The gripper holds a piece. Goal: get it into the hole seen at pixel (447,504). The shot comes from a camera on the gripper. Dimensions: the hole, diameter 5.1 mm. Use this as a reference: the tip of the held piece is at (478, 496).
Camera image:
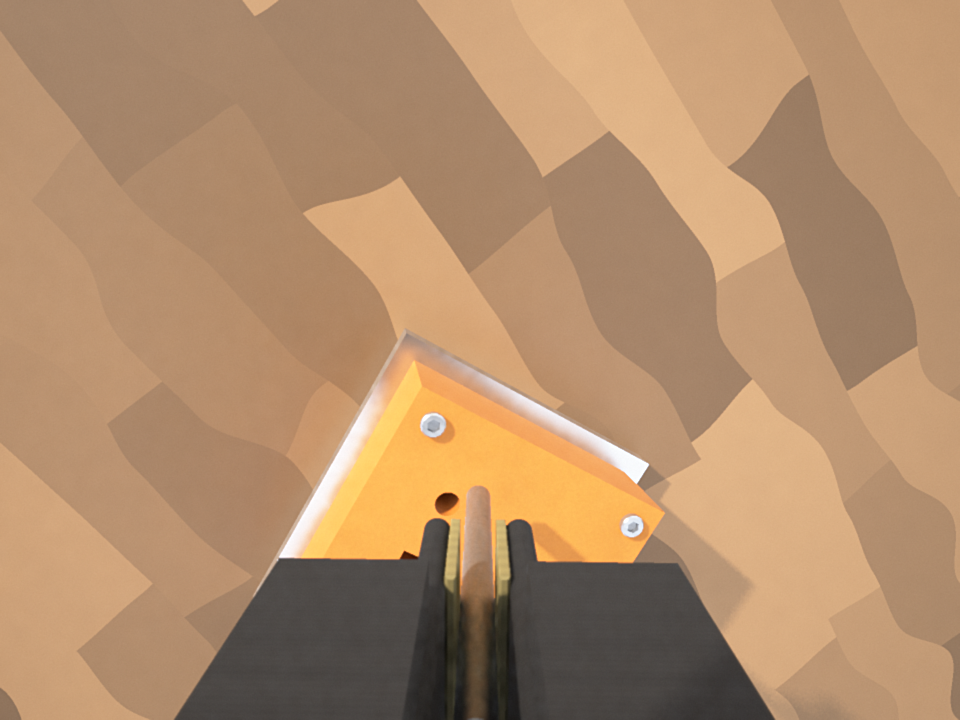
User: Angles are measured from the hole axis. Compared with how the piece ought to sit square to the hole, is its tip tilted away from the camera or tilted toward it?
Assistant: Away from the camera
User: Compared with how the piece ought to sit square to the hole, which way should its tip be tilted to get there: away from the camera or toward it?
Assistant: Toward it
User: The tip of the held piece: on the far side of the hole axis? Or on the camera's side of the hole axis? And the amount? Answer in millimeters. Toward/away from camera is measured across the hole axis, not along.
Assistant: 4 mm to the camera's side
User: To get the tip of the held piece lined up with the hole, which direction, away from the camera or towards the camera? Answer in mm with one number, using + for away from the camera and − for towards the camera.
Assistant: 4
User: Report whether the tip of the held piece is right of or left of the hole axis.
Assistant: Right
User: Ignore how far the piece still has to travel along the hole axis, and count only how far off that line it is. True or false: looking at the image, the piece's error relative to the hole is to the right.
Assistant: True
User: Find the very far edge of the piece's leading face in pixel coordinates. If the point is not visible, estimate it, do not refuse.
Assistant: (481, 506)
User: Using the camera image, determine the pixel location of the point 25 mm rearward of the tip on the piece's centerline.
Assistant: (477, 563)
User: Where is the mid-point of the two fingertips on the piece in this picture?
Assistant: (477, 602)
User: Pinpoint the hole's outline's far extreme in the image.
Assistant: (451, 515)
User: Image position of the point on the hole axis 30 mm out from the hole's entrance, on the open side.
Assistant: (470, 591)
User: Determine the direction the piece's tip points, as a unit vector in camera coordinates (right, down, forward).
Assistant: [0.01, -0.17, 0.98]
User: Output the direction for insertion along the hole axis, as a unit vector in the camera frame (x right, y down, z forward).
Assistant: [-0.15, -0.22, 0.96]
